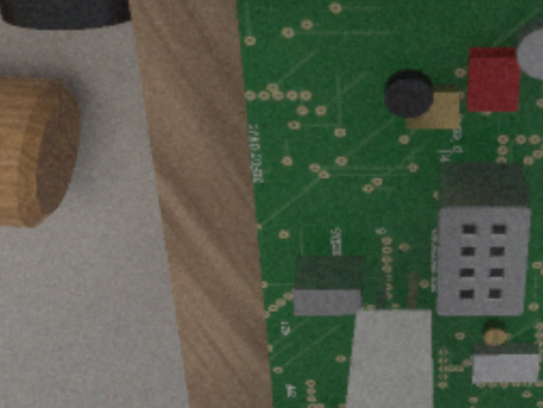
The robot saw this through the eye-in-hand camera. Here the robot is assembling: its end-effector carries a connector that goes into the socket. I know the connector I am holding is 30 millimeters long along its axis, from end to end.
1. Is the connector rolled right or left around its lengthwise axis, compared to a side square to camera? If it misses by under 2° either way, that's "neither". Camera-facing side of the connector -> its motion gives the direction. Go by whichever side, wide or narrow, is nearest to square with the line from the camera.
Left

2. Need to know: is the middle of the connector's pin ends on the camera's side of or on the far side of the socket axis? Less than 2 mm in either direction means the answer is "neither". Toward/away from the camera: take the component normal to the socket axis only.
Far side

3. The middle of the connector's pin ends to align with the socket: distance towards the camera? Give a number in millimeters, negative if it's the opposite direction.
+2

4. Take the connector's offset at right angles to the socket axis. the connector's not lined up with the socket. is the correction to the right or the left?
to the right

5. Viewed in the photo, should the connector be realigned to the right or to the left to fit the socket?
Right

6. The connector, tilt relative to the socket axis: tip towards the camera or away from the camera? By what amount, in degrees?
Away, 2°

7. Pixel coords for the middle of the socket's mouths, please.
[482, 263]

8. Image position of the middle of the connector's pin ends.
[398, 309]

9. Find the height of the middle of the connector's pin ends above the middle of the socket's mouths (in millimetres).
4 mm

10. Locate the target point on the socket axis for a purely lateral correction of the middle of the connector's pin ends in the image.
[484, 291]

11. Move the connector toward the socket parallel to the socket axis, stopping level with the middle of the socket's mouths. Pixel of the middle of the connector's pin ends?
[399, 281]
